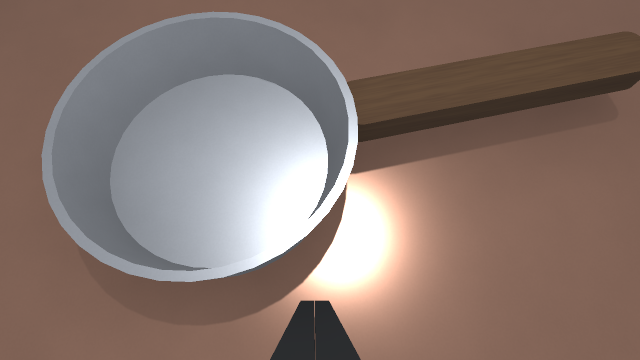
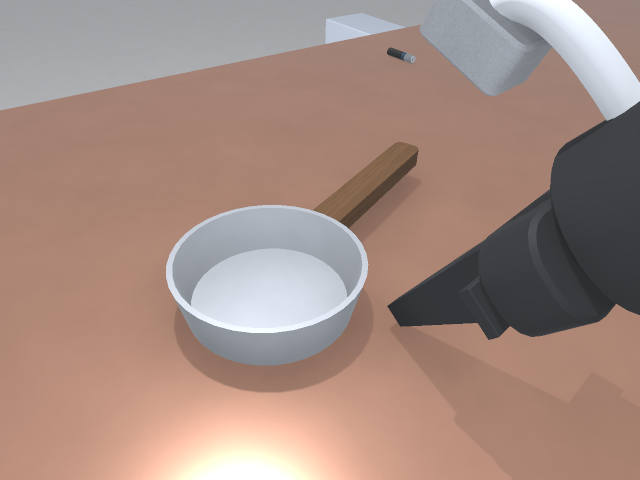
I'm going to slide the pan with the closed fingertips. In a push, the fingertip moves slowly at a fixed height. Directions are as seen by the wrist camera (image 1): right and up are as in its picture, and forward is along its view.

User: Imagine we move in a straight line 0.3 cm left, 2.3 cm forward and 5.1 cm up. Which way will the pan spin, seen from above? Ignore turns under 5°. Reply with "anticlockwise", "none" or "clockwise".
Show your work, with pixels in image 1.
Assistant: The push goes from [314, 315] to [307, 177].
In image 1, it goes mostly up.
The center of mass is at [250, 144]. Projected to the push's height, it's at [251, 148].
The push's line passes right of the center of mass.
Pushing up, right of the center of mass, turns it counterclockwise.
Answer: anticlockwise

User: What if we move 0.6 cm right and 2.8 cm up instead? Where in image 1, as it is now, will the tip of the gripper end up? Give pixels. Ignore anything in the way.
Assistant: [330, 239]
